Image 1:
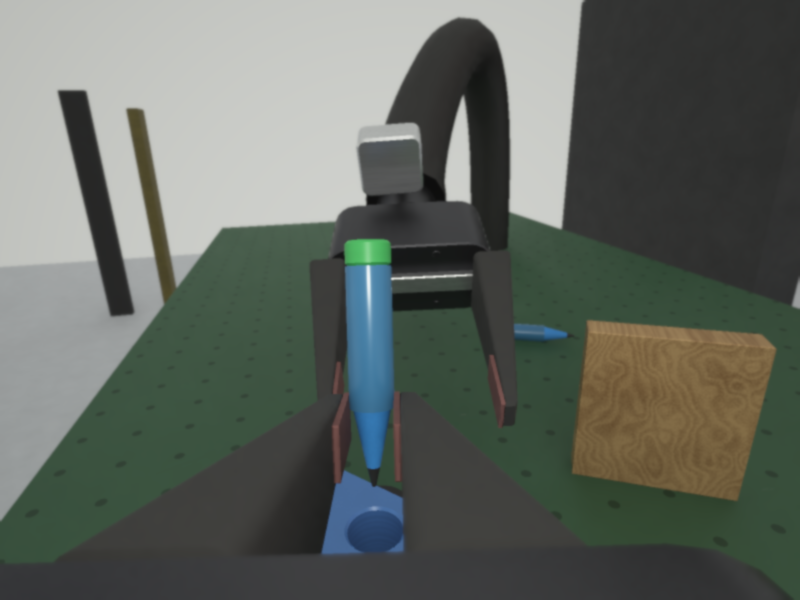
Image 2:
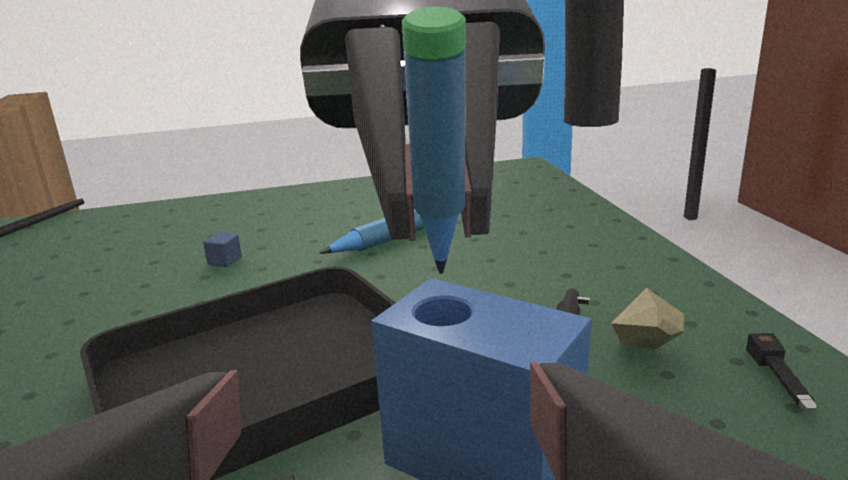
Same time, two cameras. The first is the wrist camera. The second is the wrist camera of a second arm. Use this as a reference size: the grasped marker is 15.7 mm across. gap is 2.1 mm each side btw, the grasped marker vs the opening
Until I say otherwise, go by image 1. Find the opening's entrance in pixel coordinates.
(375, 528)

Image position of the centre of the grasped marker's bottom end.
(374, 485)

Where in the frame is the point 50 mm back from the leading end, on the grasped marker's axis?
(370, 343)

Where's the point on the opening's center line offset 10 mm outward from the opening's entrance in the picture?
(374, 505)

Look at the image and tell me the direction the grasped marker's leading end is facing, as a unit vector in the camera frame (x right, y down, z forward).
[0.02, 1.00, 0.05]

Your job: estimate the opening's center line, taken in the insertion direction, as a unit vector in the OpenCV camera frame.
[0.02, 0.94, 0.33]

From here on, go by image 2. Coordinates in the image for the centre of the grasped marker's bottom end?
(441, 272)

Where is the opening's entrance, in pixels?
(442, 310)

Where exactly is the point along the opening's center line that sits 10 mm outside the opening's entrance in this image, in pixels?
(441, 284)

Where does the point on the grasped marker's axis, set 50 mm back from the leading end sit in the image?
(437, 140)

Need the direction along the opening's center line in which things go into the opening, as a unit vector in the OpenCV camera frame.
[0.05, 0.92, 0.40]

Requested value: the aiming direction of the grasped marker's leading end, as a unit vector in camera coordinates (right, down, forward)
[0.04, 0.77, 0.64]

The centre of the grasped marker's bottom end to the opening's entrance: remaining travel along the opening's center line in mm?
16 mm

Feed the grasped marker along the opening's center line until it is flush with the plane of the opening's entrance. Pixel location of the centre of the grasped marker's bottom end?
(442, 314)

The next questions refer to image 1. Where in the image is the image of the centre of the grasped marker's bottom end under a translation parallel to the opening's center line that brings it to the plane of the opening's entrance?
(375, 522)

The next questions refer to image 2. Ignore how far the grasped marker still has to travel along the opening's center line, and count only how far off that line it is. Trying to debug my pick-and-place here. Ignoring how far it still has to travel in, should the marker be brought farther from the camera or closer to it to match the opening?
Farther

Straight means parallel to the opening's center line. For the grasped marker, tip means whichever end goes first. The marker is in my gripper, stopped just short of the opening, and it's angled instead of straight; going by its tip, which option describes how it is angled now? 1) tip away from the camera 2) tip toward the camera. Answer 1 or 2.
1

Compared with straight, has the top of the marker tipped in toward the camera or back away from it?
It has tipped 16 degrees in toward the camera.

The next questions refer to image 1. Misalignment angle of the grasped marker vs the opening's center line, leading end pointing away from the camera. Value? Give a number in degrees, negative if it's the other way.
-16

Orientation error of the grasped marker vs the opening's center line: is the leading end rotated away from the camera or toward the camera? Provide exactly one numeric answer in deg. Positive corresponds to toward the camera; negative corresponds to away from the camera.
16
